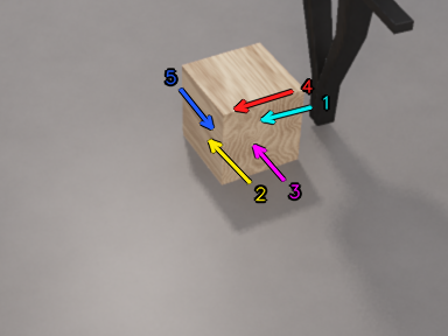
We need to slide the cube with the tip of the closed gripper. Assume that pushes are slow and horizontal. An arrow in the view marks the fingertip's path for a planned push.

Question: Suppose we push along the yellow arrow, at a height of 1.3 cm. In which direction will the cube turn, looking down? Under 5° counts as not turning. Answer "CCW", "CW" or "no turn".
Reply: CW
